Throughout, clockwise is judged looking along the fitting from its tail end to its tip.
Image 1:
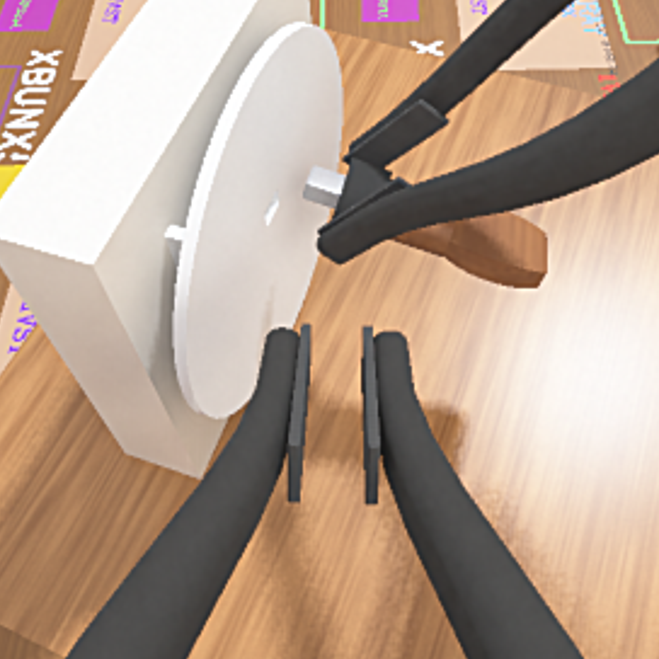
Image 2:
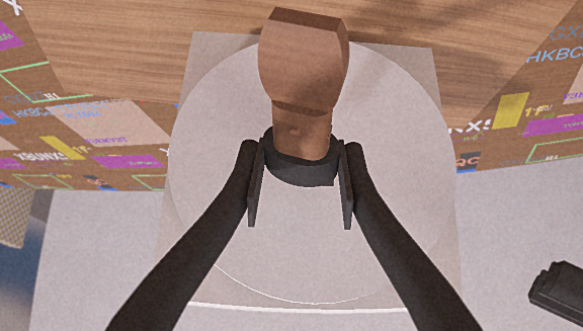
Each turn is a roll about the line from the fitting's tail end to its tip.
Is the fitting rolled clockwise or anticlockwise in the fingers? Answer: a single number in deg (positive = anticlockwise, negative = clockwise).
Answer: -16
